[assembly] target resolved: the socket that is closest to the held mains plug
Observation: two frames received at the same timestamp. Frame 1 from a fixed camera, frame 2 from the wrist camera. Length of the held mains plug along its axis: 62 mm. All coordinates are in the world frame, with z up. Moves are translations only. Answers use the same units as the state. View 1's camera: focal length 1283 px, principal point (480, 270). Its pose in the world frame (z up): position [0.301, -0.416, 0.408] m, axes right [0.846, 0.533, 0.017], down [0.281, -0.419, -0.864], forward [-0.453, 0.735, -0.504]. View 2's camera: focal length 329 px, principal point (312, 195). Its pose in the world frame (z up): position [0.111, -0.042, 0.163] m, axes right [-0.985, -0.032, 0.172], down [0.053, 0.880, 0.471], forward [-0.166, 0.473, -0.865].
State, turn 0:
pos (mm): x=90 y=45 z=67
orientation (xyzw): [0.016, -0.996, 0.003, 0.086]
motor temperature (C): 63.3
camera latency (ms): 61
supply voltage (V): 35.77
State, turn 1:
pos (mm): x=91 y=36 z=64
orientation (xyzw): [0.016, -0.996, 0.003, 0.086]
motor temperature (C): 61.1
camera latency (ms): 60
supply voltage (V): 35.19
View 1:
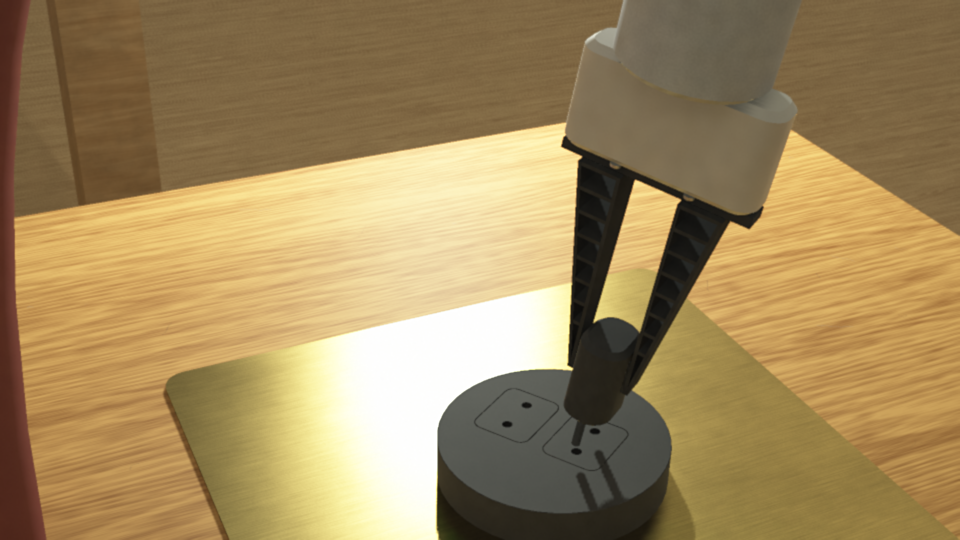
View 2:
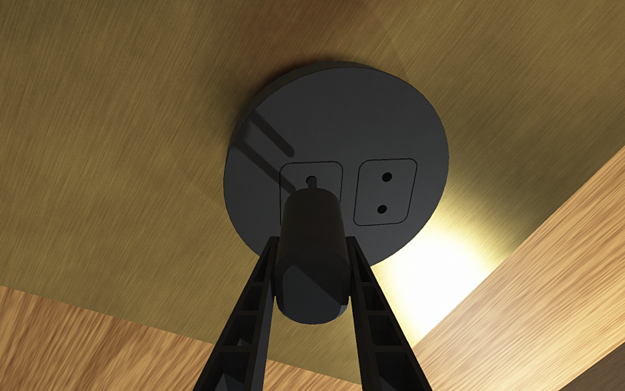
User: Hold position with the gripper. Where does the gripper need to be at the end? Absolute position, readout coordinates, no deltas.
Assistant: x=91 y=36 z=64

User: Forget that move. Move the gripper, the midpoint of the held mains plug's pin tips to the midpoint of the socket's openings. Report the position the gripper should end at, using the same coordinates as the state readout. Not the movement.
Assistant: x=91 y=39 z=57

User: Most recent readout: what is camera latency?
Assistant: 60 ms
